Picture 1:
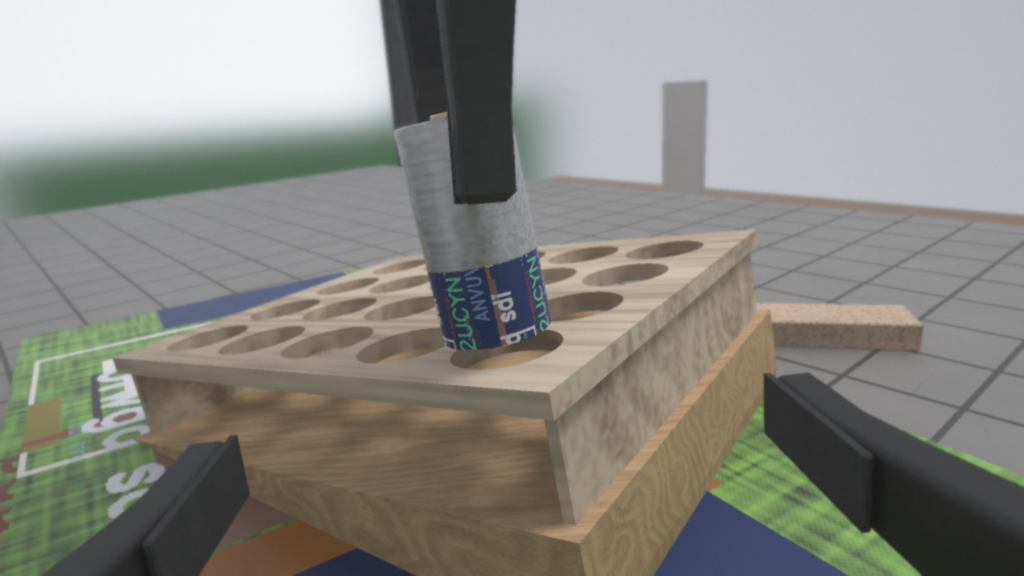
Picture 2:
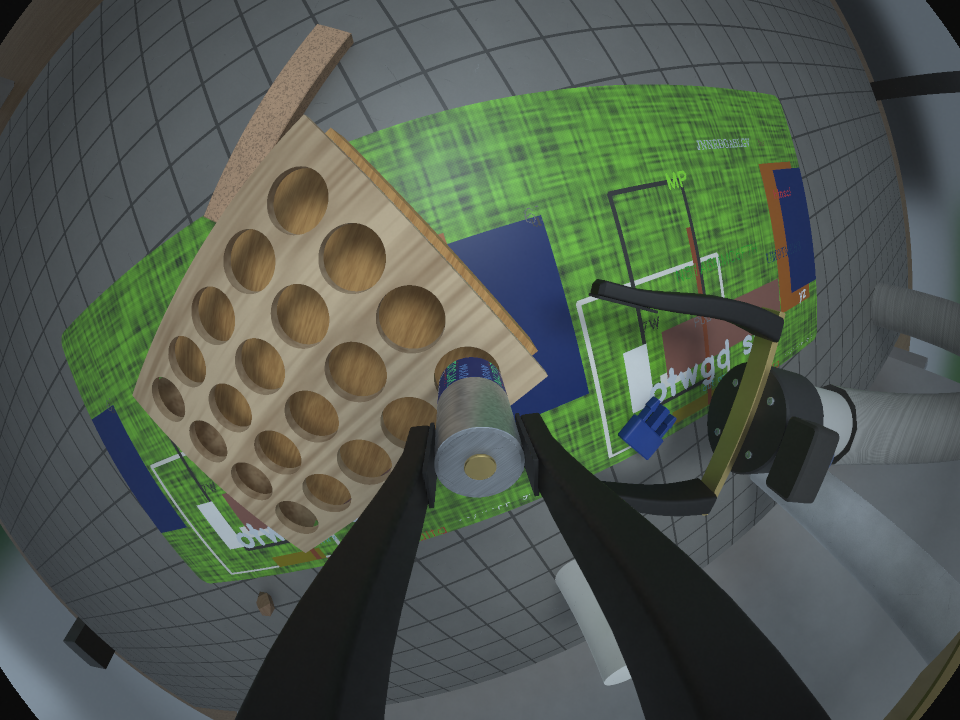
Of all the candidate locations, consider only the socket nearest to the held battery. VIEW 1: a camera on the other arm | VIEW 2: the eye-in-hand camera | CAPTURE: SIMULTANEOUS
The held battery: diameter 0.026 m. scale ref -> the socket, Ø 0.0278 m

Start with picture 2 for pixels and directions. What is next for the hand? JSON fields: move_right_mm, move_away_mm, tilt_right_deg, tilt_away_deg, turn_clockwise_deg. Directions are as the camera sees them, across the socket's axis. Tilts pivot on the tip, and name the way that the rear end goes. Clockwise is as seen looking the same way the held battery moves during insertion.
{"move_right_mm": -1.2, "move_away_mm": -1.6, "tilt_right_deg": -1, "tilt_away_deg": -1, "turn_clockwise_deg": 0}

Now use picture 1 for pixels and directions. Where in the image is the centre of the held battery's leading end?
(498, 331)

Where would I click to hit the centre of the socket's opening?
(506, 347)

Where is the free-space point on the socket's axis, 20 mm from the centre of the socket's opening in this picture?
(490, 267)

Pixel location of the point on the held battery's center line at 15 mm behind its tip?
(484, 270)

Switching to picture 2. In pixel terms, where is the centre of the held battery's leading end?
(471, 386)

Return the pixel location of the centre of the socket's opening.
(467, 378)

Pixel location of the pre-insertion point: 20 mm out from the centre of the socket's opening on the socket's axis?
(468, 400)

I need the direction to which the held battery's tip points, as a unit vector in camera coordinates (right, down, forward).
[-0.07, -0.37, 0.93]

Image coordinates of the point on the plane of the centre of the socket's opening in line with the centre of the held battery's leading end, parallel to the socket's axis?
(470, 381)

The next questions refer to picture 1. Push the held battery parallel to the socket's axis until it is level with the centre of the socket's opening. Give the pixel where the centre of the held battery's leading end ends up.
(502, 350)
